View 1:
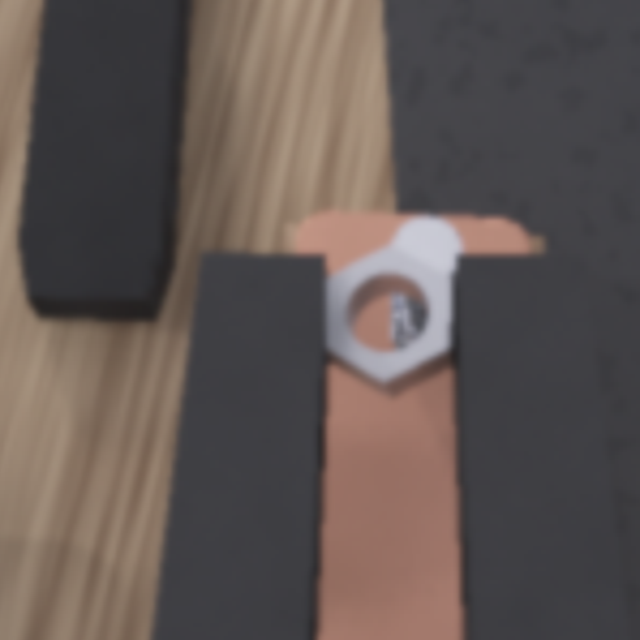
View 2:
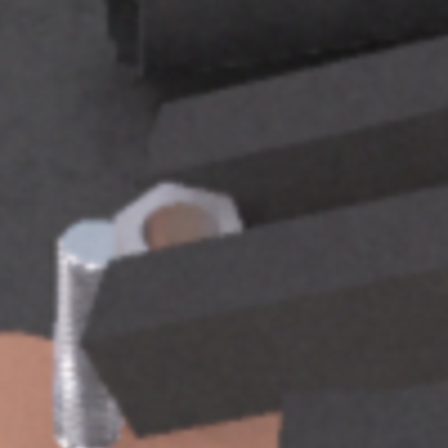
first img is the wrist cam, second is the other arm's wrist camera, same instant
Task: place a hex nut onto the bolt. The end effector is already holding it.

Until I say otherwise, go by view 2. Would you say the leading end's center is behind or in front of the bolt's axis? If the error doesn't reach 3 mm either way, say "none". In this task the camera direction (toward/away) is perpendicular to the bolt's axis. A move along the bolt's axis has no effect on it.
In front
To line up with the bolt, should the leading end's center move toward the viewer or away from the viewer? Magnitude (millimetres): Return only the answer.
Away, 4 mm
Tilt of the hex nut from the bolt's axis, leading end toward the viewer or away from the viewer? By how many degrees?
Away, 6°
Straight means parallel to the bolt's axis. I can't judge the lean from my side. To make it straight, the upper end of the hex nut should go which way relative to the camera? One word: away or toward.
away
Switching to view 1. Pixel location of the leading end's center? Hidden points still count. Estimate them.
[394, 333]
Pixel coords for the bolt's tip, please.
[427, 248]
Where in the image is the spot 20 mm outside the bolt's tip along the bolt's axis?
[434, 143]
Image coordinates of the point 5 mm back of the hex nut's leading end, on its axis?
[387, 312]
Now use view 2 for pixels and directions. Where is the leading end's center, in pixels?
[179, 274]
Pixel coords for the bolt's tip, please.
[96, 242]
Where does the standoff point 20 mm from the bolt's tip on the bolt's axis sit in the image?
[105, 52]
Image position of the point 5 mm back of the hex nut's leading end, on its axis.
[181, 233]
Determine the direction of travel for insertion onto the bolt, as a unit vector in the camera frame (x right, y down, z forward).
[0.01, 0.74, 0.67]
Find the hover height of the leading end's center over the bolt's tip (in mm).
1 mm
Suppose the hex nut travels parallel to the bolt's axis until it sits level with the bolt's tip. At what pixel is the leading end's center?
[178, 280]
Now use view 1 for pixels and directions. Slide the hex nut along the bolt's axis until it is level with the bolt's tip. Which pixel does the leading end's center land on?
[394, 335]
